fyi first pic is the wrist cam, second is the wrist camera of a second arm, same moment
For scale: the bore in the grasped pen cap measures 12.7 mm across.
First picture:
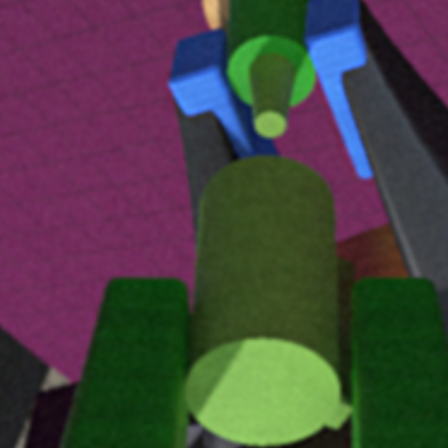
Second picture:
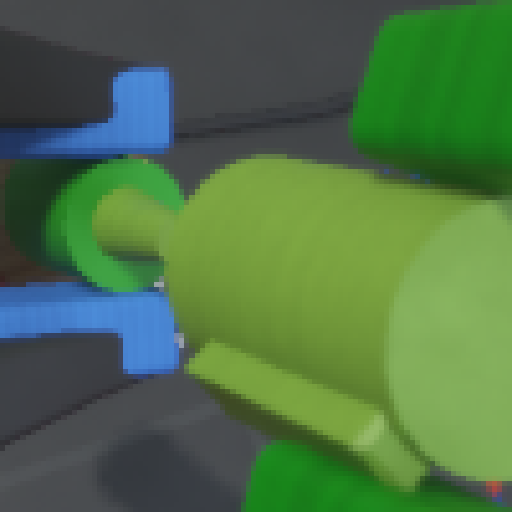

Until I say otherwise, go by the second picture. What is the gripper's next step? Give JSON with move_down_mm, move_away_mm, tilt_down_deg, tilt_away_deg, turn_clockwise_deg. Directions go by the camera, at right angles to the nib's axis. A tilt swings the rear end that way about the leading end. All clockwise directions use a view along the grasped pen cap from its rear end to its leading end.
{"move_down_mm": 0.0, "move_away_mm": 0.1, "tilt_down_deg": 0, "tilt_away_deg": 0, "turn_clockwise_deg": 0}
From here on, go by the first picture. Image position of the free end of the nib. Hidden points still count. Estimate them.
(270, 124)
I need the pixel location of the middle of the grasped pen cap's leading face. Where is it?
(267, 207)
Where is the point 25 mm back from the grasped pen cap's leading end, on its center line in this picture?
(263, 367)
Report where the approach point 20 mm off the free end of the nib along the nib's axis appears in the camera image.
(267, 232)
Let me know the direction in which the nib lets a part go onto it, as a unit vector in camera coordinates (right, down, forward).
[0.00, -0.69, 0.73]
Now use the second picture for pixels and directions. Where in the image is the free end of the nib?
(177, 240)
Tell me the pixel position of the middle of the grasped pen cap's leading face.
(265, 268)
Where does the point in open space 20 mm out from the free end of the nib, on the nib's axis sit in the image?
(297, 278)
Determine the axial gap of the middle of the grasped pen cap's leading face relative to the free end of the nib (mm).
15.5 mm
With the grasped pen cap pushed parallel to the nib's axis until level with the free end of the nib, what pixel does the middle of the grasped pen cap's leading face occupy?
(176, 240)
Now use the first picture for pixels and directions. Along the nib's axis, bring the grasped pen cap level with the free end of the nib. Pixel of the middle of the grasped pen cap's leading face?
(270, 125)
